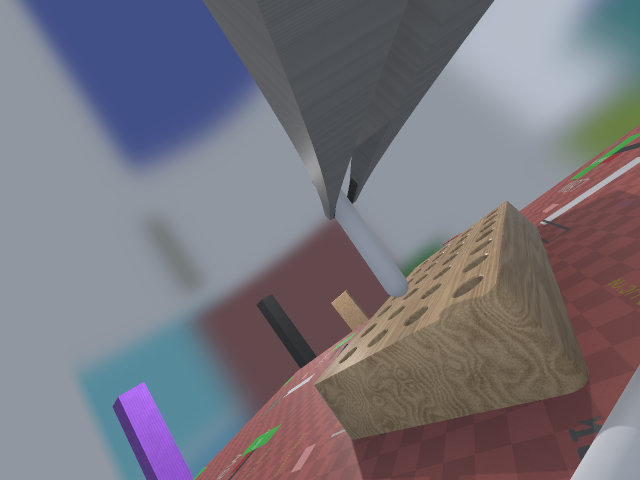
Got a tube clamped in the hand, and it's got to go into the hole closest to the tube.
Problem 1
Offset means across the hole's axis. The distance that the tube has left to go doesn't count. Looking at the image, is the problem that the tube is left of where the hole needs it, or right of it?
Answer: It's right of it.
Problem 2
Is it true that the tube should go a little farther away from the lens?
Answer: Yes
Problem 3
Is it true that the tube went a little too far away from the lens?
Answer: No
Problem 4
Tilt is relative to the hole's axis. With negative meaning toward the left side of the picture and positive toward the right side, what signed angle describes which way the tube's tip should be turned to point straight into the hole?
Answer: +6°
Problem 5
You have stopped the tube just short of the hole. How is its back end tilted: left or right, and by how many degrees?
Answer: Right, 6°
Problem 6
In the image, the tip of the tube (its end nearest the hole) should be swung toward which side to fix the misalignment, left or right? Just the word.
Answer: right
